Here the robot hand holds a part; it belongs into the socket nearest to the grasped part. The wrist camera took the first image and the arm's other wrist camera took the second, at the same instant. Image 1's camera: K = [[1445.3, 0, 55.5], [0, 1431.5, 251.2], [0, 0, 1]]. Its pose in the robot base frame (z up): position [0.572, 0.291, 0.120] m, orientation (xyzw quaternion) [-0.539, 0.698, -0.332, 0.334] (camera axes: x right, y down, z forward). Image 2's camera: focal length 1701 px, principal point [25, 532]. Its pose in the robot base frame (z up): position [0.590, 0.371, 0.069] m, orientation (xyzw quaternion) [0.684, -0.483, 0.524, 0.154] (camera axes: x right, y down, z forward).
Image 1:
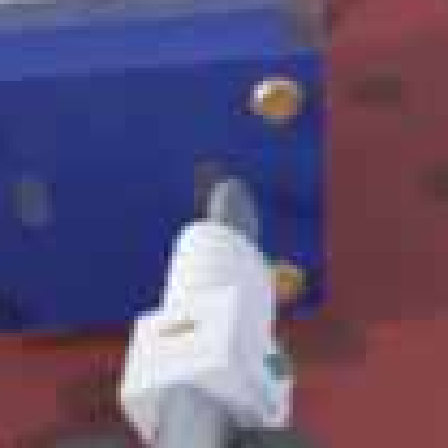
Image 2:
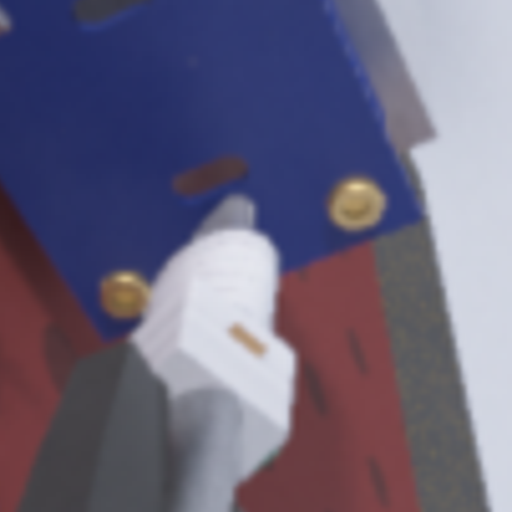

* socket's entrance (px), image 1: [209, 191]
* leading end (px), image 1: [238, 194]
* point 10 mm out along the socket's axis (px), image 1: [214, 235]
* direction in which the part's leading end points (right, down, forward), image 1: [0.19, -0.56, 0.80]
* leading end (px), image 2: [225, 214]
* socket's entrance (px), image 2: [209, 180]
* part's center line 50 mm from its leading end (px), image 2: [177, 482]
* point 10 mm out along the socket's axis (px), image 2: [208, 236]
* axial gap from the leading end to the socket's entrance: 1.6 mm
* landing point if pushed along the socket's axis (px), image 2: [225, 205]
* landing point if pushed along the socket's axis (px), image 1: [237, 188]

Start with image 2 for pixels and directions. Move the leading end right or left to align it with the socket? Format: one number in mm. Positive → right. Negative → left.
-1.7

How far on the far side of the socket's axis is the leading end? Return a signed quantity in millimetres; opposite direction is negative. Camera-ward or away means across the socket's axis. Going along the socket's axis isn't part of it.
3.1

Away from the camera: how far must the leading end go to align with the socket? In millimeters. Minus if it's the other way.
-3.1

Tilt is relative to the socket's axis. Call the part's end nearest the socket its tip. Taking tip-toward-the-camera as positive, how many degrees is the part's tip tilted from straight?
-9 degrees

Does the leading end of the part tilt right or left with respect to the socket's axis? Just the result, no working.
right

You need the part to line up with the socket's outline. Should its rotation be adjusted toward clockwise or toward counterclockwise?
It should be adjusted toward clockwise.

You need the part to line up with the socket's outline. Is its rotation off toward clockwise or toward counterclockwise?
It's off toward counterclockwise.
